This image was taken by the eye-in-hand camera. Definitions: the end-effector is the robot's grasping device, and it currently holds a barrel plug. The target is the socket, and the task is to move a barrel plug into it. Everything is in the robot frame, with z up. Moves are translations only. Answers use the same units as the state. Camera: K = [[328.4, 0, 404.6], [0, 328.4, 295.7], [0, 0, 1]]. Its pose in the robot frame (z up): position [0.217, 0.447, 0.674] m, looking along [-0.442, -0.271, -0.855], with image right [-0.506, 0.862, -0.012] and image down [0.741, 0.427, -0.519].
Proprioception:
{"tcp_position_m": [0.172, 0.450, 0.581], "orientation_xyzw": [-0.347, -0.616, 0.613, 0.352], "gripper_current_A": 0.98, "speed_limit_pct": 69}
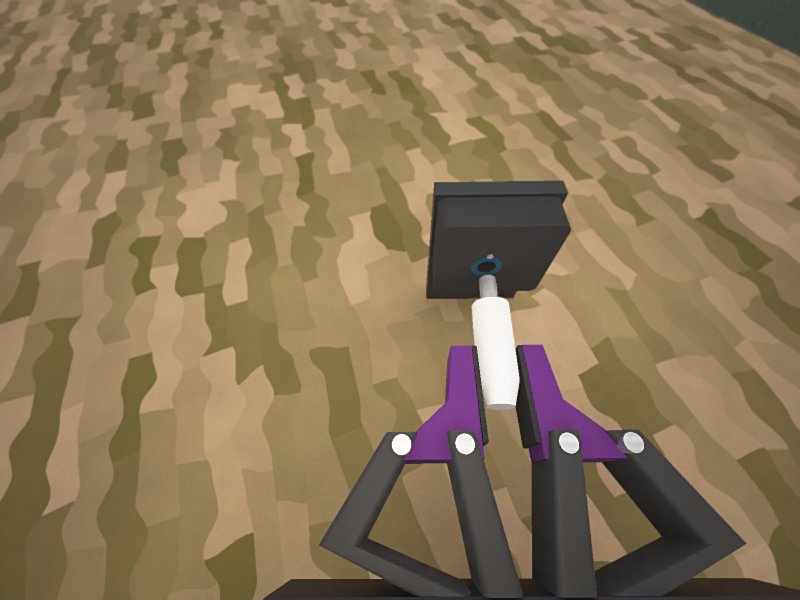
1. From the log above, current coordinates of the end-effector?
[0.172, 0.450, 0.581]
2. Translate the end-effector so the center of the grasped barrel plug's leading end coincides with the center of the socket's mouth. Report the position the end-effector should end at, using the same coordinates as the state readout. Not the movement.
[0.169, 0.448, 0.583]
